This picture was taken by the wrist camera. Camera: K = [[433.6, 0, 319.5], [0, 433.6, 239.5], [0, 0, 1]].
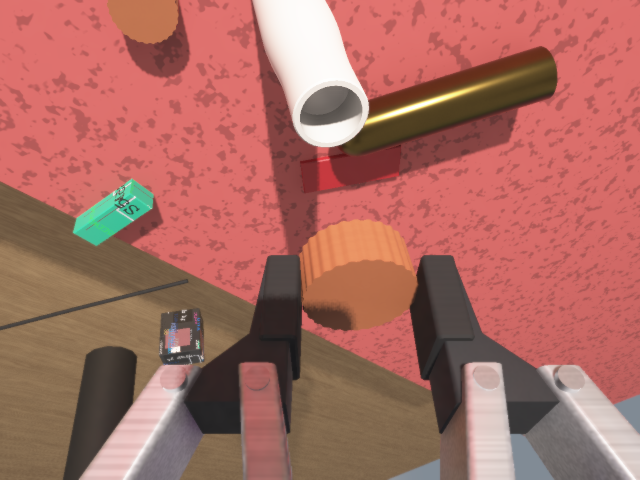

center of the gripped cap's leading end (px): [352, 258]
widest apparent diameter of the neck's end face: 76 px
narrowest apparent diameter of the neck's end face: 64 px
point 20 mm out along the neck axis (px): [348, 158]
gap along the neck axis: 36.7 mm
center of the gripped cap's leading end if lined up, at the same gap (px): [365, 203]

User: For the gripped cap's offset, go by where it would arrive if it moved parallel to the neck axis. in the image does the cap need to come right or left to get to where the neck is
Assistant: right

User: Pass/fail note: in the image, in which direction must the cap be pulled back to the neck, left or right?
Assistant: Right

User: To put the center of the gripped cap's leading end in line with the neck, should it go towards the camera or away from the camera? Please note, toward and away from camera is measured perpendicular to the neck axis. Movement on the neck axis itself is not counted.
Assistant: towards

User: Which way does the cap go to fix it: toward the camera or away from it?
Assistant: Toward the camera, 17.7 mm.

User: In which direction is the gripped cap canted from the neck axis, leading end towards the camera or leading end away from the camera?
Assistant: away

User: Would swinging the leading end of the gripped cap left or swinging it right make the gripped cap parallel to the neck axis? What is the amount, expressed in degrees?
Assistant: 4° left

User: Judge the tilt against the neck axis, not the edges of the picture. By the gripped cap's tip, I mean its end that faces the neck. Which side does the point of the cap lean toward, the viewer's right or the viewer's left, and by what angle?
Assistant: The viewer's right, 4°
